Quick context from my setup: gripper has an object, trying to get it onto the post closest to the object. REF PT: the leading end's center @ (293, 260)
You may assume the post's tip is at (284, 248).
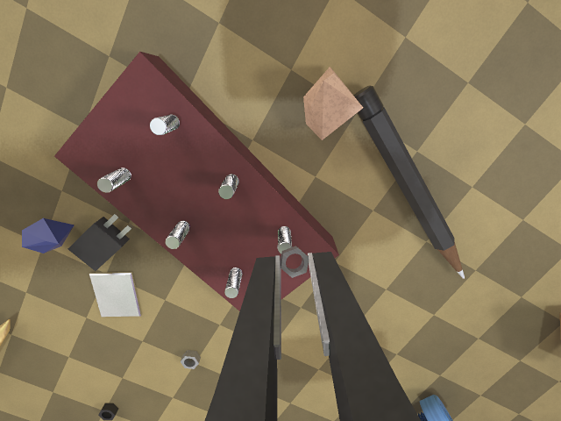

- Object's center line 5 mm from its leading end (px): (295, 262)
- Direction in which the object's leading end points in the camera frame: [-0.10, -0.04, 0.99]
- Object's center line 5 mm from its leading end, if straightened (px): (293, 267)
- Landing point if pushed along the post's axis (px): (292, 249)
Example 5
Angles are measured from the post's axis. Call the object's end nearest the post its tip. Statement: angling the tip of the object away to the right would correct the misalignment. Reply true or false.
true
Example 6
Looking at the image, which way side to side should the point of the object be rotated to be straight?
Right
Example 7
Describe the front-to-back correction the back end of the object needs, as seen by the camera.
Leaning away from the camera
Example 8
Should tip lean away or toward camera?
toward
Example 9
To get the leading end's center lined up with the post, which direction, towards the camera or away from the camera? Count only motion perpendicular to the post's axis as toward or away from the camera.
Towards
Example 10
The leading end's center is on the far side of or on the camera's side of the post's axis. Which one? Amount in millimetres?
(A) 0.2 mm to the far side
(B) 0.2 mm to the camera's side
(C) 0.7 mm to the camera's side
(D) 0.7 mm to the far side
D
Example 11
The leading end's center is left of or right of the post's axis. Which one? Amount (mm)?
Right, 2.9 mm
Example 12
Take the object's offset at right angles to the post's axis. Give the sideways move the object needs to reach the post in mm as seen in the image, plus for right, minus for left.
-2.9 mm
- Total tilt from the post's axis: 20°
